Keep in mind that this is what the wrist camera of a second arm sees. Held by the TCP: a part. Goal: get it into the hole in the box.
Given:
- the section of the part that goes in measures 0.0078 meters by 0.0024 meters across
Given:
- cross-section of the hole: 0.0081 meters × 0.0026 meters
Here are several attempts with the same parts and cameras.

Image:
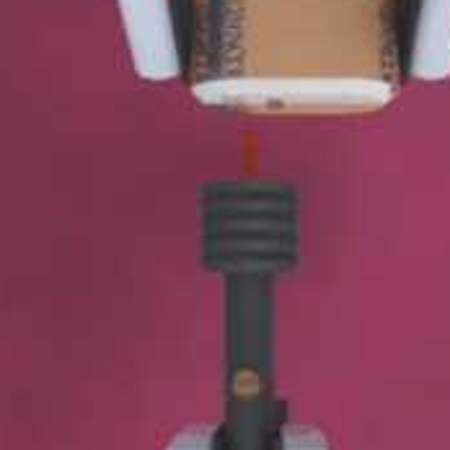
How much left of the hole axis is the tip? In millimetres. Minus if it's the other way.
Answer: 4
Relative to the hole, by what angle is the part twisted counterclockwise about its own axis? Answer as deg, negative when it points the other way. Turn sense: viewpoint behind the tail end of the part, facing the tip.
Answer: 0
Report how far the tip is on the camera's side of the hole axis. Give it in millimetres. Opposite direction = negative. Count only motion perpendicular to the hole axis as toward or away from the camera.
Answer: -2
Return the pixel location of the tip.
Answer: (249, 132)

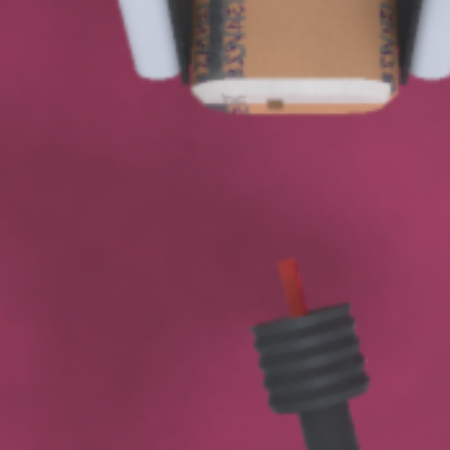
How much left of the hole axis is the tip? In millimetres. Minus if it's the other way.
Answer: -2
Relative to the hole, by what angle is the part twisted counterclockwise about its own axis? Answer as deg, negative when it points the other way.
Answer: 4
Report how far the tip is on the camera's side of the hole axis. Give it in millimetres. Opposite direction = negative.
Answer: 0
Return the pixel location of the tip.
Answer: (286, 260)

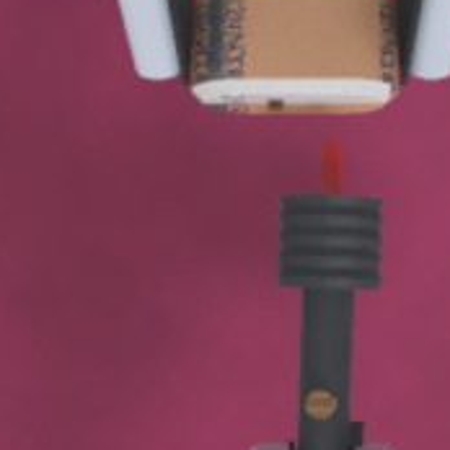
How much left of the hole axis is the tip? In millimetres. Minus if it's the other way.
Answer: -9
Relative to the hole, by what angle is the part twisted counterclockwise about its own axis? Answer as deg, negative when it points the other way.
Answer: 8
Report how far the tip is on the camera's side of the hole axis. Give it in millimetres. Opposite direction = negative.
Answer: 2
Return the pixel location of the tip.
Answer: (333, 144)

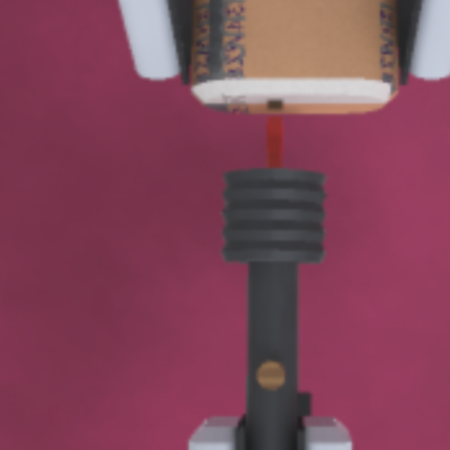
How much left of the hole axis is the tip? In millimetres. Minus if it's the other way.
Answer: 0
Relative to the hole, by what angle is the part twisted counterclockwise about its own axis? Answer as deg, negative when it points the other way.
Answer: 0
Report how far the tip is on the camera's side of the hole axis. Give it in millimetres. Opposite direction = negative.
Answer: 0
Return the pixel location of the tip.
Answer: (275, 120)

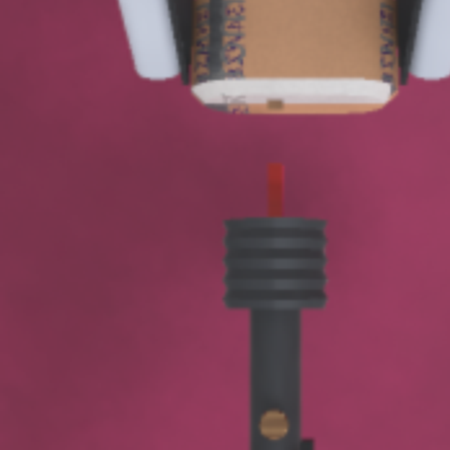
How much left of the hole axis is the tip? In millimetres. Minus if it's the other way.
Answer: 0
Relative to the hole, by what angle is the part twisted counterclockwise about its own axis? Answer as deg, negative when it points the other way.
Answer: 0
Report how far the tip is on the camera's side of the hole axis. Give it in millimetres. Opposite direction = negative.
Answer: 0
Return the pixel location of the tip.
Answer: (275, 166)

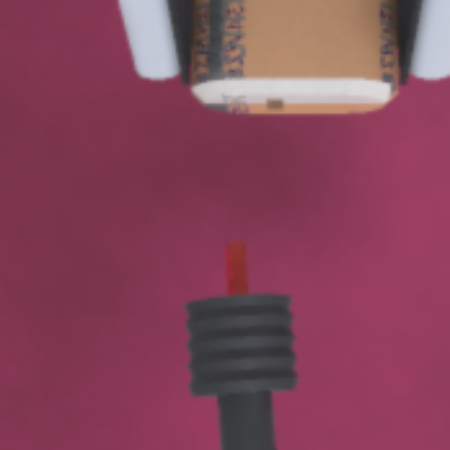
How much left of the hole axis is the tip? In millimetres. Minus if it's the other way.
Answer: 6
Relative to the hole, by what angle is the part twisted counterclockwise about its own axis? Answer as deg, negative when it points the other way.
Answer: -10
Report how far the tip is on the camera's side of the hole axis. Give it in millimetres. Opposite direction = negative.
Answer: 2
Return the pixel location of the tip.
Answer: (234, 246)

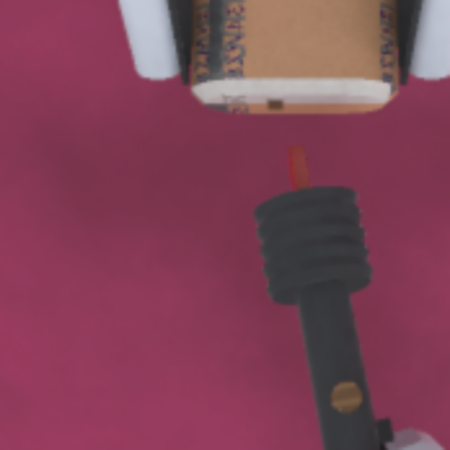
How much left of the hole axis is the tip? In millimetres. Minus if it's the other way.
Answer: -3
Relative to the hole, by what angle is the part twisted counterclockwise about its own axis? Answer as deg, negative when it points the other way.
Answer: -2
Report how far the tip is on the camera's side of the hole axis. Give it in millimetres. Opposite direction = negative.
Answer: 0
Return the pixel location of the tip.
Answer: (295, 154)

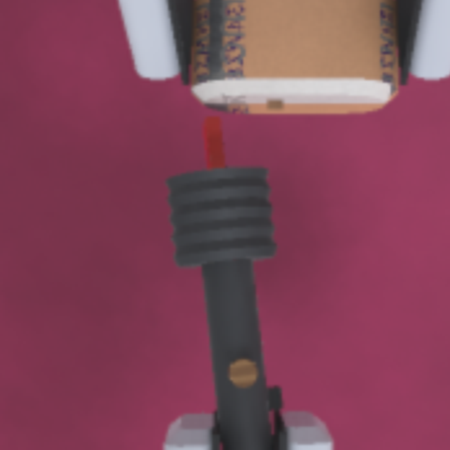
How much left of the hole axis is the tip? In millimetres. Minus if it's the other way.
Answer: 10
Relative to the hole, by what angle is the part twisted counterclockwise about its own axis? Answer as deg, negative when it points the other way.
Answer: -9
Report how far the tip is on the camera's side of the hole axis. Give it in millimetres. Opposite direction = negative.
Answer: -1
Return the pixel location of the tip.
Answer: (211, 121)
